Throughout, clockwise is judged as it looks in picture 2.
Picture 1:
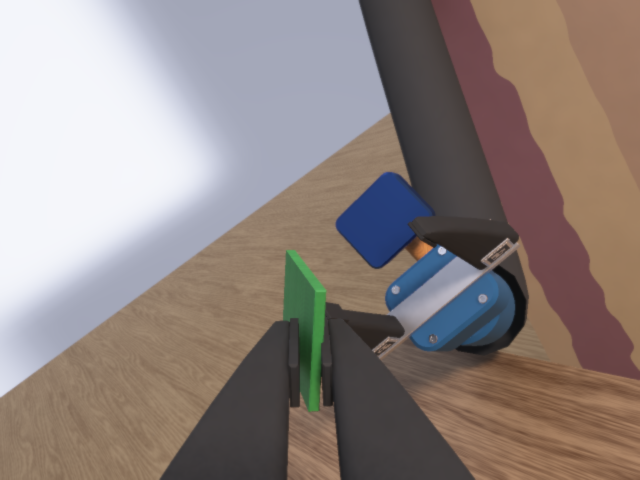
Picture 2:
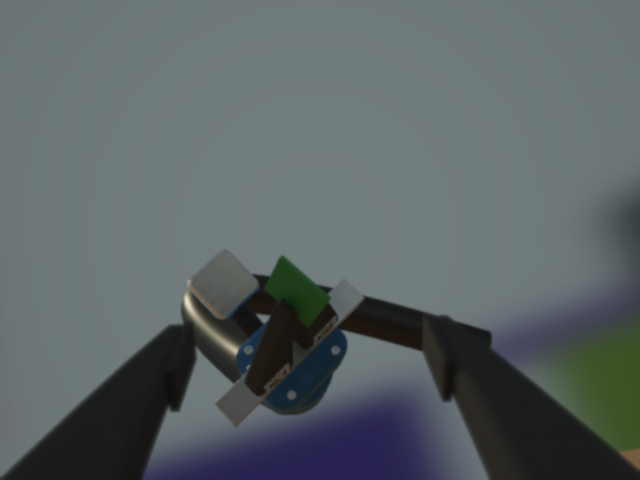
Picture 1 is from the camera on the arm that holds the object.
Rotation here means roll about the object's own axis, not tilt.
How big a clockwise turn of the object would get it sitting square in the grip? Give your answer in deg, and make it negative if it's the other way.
5
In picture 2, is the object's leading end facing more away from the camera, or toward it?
toward
